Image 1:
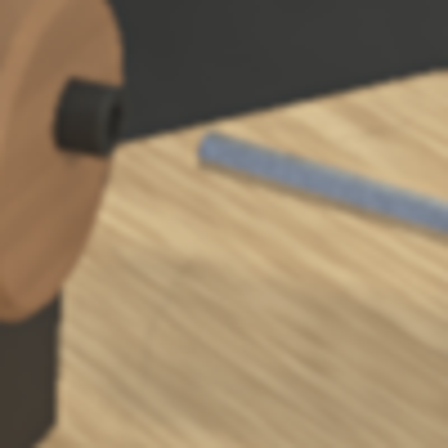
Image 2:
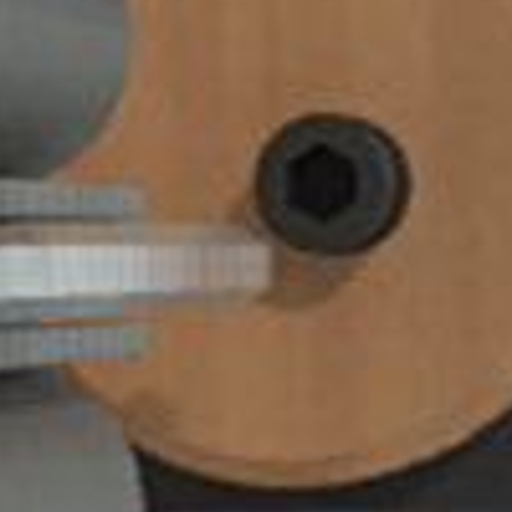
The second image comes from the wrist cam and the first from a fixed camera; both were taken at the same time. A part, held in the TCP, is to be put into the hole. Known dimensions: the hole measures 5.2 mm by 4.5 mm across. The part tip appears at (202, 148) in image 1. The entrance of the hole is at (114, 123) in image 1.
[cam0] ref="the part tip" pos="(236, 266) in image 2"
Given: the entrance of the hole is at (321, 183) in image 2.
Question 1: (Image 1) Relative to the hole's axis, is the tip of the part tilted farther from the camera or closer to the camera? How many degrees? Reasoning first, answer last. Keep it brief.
If it were straight, the part would be seen about 72° from end-on
It's seen about 75° from end-on
Its tail end leans 75 - 72 = 3° farther from the camera, so its tip points closer to the camera
Answer: closer, 3 degrees

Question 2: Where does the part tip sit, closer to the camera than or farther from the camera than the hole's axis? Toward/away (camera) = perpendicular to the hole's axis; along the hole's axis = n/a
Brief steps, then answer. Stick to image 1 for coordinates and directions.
Image 1: tip at (202, 148), hole at (114, 123)
Image 2: tip at (236, 266), hole at (321, 183)
Let g be the gap along the axis, d the offset away from image 1's camera, and s the offset downward in image 1
s ≈ 0.9 mm
In image 1 it looks 10.6 mm out along the axis: 0.94 g + 0.33 d = 10.6
In image 2 it looks 5.4 mm across the axis (down is positive): 0.96 d - 0.28 s = 5.4
Solving: g = 9.2 mm, d = 5.9 mm
Answer: farther

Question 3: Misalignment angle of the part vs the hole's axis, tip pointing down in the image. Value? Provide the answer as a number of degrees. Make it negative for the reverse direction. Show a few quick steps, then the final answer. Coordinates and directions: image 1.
Tip at (202, 148)
30 mm back along its center line: (443, 221)
If it were straight, that would be at (446, 197)
The difference has a component of 24.6 px down in the image
At about 8.7 px/mm, that's 24.6 / 8.7 = 2.8 mm
Its tail end leans asin(2.8 / 30) = 5° that way, so its tip points up in the image
Answer: -5

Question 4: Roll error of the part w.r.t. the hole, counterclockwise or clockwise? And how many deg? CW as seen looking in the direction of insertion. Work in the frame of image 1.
clockwise, 2 degrees
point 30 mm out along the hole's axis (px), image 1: (359, 171)
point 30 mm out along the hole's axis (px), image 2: (199, 171)
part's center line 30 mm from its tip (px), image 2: (34, 271)
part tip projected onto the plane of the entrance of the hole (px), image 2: (272, 265)
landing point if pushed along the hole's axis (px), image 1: (129, 134)
